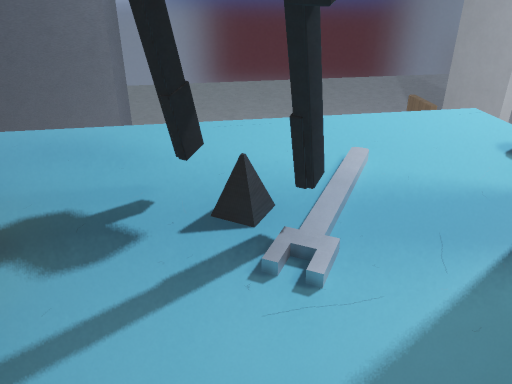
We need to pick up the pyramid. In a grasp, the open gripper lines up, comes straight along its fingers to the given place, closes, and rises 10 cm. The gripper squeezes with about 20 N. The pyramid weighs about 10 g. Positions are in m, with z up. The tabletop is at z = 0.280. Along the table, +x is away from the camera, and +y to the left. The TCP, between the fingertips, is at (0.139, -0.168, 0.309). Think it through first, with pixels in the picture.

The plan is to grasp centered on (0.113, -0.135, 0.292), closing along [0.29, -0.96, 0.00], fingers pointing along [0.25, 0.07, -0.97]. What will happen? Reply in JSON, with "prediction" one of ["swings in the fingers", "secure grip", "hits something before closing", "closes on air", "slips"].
Open fingertips: (116, 220) and (247, 201)
Their height above the table: 0.012 m
Way in: a finger hits the pyramid at (245, 170).
Answer: {"prediction": "hits something before closing"}
